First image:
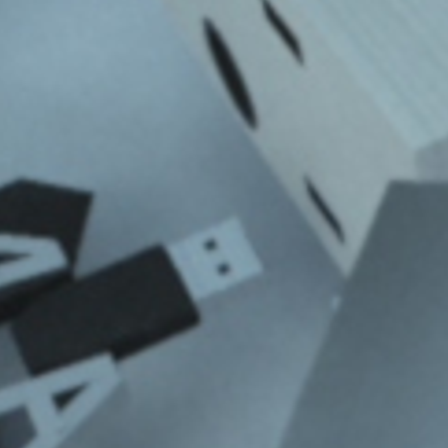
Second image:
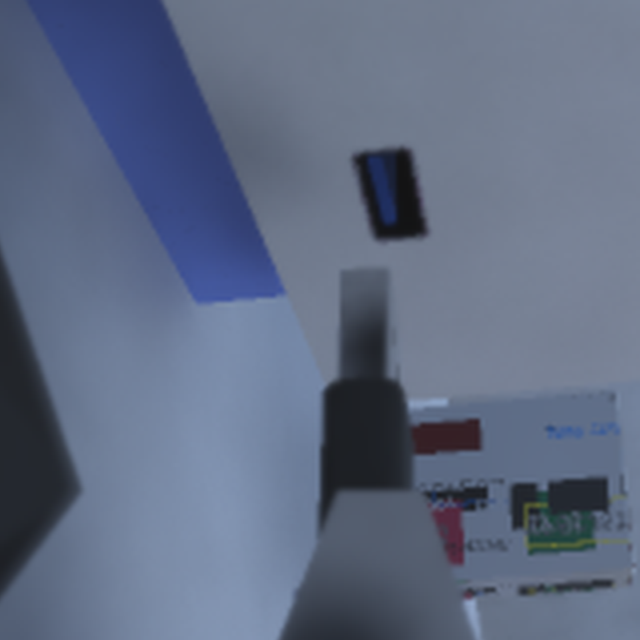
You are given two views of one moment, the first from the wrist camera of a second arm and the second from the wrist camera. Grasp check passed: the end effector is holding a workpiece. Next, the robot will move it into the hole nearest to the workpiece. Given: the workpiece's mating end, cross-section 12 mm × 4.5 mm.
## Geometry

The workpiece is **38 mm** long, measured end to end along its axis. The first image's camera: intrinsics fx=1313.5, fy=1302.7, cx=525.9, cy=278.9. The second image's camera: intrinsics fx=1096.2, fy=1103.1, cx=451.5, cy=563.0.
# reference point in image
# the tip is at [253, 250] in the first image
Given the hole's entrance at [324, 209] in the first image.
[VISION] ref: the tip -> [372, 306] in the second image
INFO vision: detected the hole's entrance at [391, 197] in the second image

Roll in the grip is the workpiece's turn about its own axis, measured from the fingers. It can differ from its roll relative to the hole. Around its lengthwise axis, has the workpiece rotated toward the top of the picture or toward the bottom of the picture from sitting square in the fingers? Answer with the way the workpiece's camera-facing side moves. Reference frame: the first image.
up
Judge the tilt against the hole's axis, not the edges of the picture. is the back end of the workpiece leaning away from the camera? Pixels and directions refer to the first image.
yes
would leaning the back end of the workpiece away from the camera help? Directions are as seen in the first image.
no
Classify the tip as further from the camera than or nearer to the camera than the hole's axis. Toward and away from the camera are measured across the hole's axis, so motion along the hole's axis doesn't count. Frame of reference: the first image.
further
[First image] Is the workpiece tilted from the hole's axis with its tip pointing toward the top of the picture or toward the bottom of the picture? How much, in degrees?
0°
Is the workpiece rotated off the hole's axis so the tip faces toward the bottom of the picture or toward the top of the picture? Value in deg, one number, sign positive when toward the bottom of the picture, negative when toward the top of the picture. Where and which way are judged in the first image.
0
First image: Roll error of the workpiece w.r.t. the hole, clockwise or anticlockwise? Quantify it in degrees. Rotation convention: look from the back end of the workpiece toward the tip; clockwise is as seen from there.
clockwise, 4°
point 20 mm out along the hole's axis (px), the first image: [207, 262]
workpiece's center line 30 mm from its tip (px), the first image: [70, 332]
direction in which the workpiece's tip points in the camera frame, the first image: [0.87, -0.42, 0.26]
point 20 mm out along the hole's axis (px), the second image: [396, 374]
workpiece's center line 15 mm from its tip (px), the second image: [370, 447]
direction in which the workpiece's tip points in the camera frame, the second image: [-0.02, -0.92, 0.39]
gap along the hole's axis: 12.6 mm
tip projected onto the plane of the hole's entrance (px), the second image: [370, 198]
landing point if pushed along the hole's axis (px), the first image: [326, 217]
